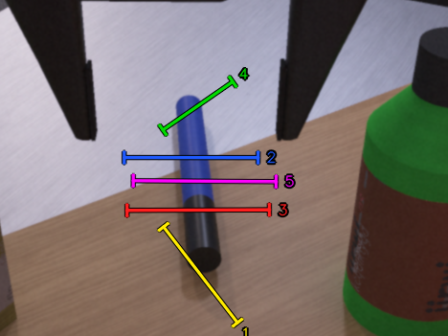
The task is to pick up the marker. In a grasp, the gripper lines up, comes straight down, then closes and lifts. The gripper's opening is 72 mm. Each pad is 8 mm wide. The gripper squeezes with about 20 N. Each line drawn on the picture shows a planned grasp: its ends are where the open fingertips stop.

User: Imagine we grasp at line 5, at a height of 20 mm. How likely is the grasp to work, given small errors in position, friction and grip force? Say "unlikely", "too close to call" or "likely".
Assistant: unlikely
